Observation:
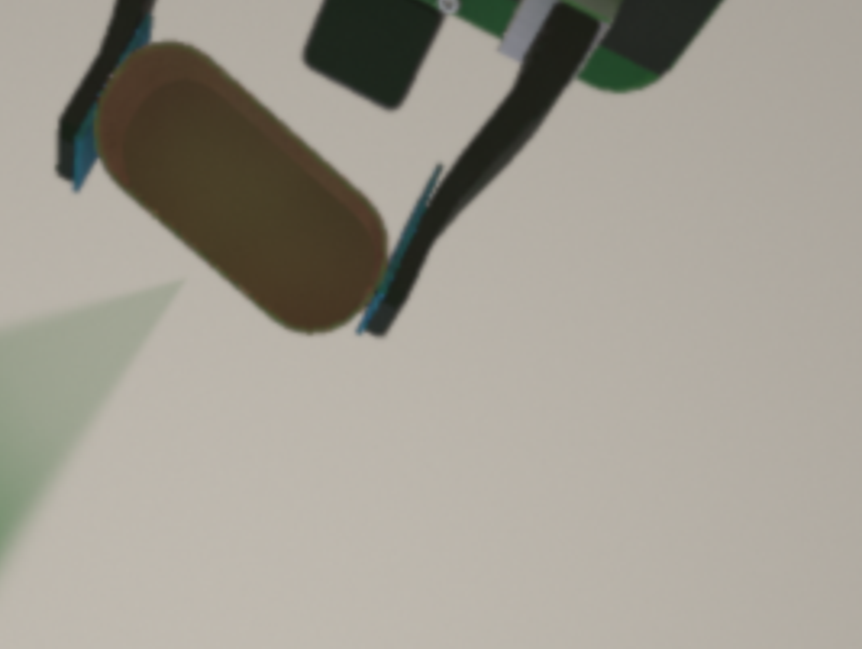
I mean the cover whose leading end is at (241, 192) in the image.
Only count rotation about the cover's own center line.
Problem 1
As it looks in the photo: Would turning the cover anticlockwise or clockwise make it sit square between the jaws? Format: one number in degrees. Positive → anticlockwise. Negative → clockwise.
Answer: 13

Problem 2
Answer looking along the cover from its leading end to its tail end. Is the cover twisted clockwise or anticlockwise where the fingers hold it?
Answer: Clockwise

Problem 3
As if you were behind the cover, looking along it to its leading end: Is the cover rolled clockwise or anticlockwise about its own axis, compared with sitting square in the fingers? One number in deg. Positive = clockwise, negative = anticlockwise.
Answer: -13

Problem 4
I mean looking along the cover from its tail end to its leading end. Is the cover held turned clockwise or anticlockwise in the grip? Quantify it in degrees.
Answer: 13° anticlockwise
